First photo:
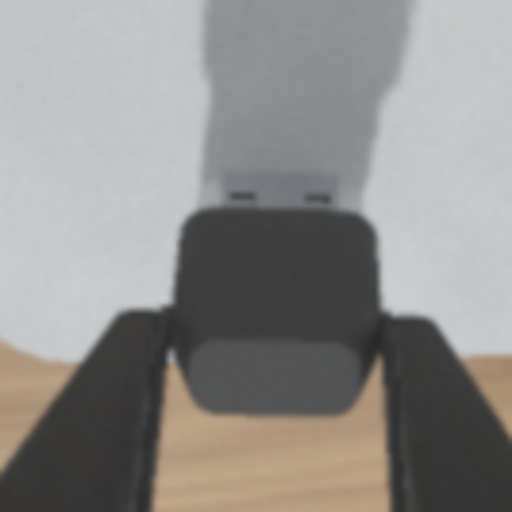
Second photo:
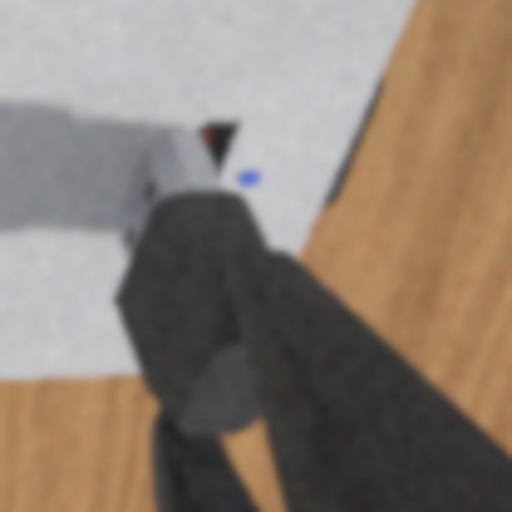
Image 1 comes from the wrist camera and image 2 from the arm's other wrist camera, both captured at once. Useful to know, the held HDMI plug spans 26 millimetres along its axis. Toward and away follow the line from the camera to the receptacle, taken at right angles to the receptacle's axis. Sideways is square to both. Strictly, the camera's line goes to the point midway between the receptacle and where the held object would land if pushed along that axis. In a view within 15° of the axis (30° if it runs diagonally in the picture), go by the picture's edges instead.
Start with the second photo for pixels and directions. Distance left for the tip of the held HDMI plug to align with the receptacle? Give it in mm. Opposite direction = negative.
-3.7
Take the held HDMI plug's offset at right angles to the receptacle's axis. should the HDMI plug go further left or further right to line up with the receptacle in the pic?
further right
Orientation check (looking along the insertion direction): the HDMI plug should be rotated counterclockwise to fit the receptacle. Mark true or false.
True
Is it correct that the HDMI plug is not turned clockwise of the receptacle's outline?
No
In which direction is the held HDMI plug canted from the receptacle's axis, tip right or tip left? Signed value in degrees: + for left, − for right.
0
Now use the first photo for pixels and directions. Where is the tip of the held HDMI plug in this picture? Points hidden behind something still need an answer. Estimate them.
(280, 194)
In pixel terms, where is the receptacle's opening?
(284, 231)
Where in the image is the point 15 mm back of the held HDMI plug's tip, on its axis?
(277, 292)
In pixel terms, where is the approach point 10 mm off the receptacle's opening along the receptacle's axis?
(282, 296)
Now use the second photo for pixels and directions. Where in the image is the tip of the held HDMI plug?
(150, 186)
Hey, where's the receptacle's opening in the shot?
(192, 179)
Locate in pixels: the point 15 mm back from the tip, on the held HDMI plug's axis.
(196, 296)
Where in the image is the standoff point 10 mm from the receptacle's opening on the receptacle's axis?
(224, 251)
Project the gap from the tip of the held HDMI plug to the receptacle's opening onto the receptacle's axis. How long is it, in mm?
0.5 mm
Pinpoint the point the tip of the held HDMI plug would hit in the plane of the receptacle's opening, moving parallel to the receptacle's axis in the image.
(149, 183)
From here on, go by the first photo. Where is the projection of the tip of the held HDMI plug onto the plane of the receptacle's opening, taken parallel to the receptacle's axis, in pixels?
(280, 191)
